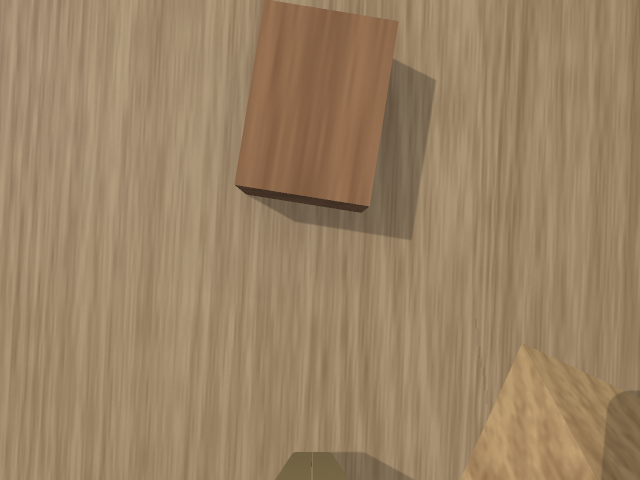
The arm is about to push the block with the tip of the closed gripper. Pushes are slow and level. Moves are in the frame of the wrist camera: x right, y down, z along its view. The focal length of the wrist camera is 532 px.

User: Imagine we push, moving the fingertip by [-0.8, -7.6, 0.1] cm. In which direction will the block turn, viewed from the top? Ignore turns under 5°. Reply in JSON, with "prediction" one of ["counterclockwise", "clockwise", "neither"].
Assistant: {"prediction": "clockwise"}
